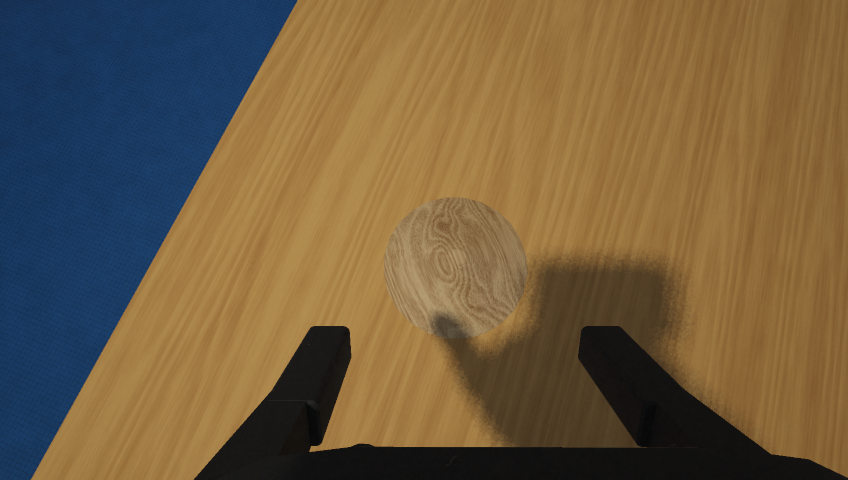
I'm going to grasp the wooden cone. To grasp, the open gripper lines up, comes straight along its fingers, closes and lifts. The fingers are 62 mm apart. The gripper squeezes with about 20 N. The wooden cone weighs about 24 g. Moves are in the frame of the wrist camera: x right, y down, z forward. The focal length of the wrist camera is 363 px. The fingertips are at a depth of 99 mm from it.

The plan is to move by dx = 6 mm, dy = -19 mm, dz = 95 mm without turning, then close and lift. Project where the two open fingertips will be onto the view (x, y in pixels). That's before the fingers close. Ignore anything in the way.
[398, 256] and [514, 256]

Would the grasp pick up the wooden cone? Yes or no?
No

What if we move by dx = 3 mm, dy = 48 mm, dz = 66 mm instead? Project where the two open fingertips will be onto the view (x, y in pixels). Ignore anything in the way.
[387, 407] and [524, 407]

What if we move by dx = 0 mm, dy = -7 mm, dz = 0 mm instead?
[350, 317] and [578, 317]

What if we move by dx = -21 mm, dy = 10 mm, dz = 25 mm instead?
[305, 351] and [486, 351]

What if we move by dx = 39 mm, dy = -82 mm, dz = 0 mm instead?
[492, 43] and [720, 41]
